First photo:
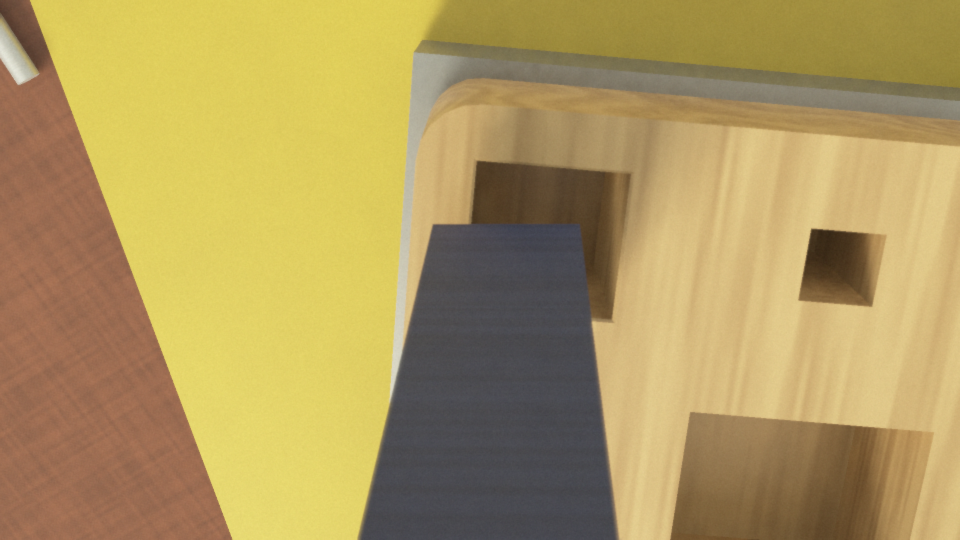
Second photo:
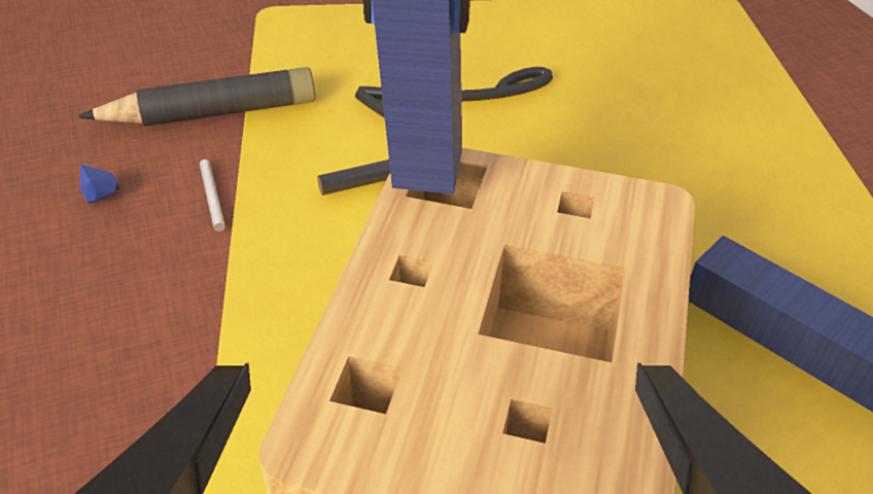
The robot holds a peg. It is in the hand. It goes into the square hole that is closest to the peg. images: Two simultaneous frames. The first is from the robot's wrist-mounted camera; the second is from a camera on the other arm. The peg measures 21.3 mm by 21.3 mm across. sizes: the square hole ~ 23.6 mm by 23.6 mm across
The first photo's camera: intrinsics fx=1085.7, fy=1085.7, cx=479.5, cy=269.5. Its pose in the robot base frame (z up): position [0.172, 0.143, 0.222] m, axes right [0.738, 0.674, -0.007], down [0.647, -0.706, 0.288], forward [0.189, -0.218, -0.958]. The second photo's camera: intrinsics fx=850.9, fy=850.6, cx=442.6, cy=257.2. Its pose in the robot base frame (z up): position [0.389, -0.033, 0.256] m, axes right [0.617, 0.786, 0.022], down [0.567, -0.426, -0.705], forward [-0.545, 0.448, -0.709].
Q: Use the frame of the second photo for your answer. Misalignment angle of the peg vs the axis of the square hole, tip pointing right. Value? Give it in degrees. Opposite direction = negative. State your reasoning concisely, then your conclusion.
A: Tip at [427, 169]
50 mm back along its center line: [420, 50]
If it were straight, that would be at [429, 41]
The difference has a component of 8.2 px left
At about 3.29 px/mm, that's 8.2 / 3.29 = 2.5 mm
Its tail end leans asin(2.5 / 50) = 3° that way, so its tip points right
Final answer: 3
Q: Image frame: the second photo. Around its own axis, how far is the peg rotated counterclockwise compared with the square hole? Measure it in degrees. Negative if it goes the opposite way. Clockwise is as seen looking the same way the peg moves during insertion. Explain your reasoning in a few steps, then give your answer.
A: Across its tip, its midline runs from [397, 166] to [458, 171]
Matched to the square hole, that would run from [398, 164] to [457, 173]
So it's rolled about 6° counterclockwise
Final answer: 6
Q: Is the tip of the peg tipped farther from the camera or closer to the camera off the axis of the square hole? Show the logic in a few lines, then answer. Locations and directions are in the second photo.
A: Tip at [427, 169]
50 mm back along its center line: [420, 50]
If it were straight, that would be at [429, 41]
The difference has a component of 8.2 px closer to the camera
At about 1.76 px/mm, that's 8.2 / 1.76 = 4.7 mm
Its tail end leans asin(4.7 / 50) = 5° that way, so its tip points farther from the camera
Final answer: Farther
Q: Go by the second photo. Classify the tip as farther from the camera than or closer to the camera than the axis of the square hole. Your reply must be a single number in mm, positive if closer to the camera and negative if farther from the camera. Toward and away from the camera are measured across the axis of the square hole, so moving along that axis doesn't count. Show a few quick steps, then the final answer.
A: The second photo: tip at [427, 169], square hole at [447, 181]
The first photo: tip at [506, 291], square hole at [545, 242]
Let g be the gap along the axis, d the offset away from the second photo's camera, and s the offset to the right in the second photo
s ≈ -7.0 mm
In the second photo it looks 4.0 mm out along the axis: 0.77 g + 0.64 d + 0.01 s = 4.0
In the first photo it looks 6.0 mm out along the axis: 0.27 g - 0.96 d + 0.04 s = 6.0
Solving: g = 8.7 mm, d = -4.1 mm
Final answer: 4.1
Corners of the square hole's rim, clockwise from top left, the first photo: [476, 160], [631, 174], [612, 320], [463, 307]
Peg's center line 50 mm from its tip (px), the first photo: [497, 480]
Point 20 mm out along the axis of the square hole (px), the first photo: [553, 280]
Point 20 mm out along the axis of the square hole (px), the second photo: [448, 136]
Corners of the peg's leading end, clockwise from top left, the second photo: [403, 145], [462, 150], [453, 193], [391, 188]
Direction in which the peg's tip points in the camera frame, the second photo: [0.03, 0.64, 0.77]
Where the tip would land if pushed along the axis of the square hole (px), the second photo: [427, 188]
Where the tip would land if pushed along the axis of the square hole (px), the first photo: [505, 274]
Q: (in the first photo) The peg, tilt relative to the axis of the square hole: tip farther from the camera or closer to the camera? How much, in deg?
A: Closer, 5°
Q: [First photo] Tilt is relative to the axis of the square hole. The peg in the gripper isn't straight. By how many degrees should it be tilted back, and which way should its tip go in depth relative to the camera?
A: 5°, tip away from the camera
